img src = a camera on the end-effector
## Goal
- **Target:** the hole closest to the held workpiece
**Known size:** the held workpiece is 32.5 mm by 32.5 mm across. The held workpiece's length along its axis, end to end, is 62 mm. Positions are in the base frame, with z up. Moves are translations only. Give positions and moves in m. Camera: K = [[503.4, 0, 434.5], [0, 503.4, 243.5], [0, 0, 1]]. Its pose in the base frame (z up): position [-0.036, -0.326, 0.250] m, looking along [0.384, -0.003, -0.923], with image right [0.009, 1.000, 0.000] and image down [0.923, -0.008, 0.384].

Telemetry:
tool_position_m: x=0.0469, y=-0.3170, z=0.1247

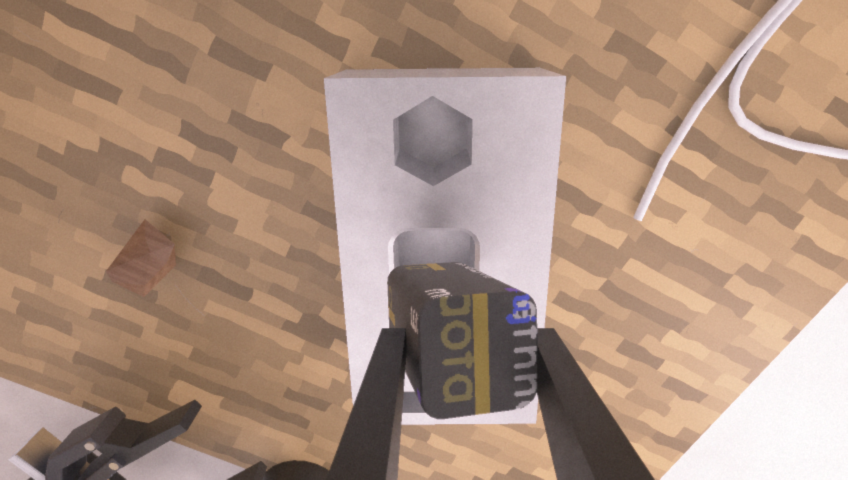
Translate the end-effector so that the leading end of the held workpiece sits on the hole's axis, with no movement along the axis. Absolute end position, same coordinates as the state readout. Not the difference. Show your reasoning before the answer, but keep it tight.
Now at x=0.0469, y=-0.3170, z=0.1247
Move by x=0.0000, y=0.0013, z=0.0000
x: 0.0469 + 0.0000 = 0.0469
y: -0.3170 + 0.0013 = -0.3157
z: 0.1247 + 0.0000 = 0.1247
Final answer: x=0.0469, y=-0.3157, z=0.1247
